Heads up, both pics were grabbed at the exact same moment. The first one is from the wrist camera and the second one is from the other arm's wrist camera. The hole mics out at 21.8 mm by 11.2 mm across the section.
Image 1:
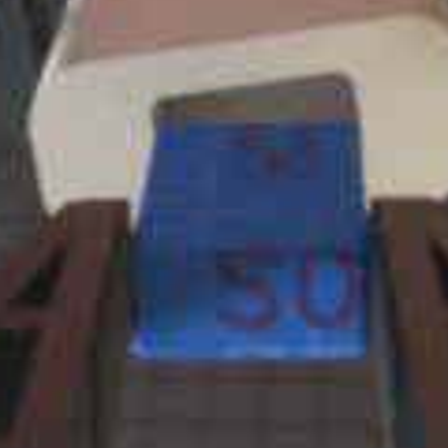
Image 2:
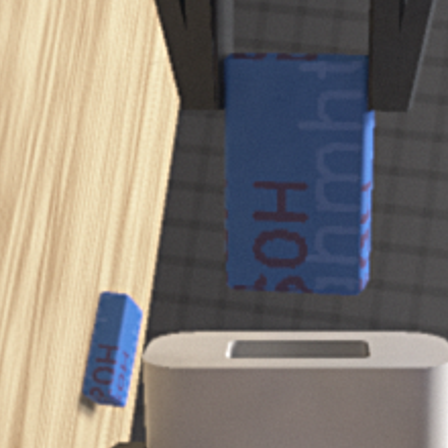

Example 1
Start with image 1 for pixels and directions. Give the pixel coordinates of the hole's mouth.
(257, 133)

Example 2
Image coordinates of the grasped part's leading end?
(258, 166)

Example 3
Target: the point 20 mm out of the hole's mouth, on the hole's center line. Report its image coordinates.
(256, 203)

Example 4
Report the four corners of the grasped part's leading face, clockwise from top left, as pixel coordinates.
(163, 128), (351, 127), (351, 203), (165, 204)

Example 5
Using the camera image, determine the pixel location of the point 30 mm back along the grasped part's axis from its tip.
(250, 289)

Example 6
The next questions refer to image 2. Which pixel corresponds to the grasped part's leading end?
(297, 286)

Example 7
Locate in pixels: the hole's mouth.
(298, 348)

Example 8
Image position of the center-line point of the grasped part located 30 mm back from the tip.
(300, 81)

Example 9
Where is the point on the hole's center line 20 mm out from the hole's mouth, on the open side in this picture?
(298, 218)

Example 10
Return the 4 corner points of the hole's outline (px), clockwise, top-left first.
(230, 339), (367, 339), (371, 358), (224, 358)

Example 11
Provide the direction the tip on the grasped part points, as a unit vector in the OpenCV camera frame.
[-0.02, 0.96, 0.29]

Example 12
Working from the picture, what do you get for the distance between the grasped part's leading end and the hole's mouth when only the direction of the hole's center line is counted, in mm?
9.7 mm

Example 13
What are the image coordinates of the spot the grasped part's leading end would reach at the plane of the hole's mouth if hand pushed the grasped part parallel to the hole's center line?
(298, 348)

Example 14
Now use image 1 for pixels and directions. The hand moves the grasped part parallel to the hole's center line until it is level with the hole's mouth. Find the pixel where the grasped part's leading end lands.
(258, 134)

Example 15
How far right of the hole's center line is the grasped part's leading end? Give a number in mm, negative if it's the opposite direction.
+0.1

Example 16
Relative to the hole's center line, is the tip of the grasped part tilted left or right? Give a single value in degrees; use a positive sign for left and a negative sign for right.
-1

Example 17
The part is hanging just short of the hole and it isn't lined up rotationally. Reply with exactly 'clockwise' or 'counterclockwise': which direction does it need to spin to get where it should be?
counterclockwise

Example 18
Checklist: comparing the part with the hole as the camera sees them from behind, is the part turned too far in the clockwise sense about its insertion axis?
Yes

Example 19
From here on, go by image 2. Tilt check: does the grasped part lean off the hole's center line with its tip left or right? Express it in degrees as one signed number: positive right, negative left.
-1
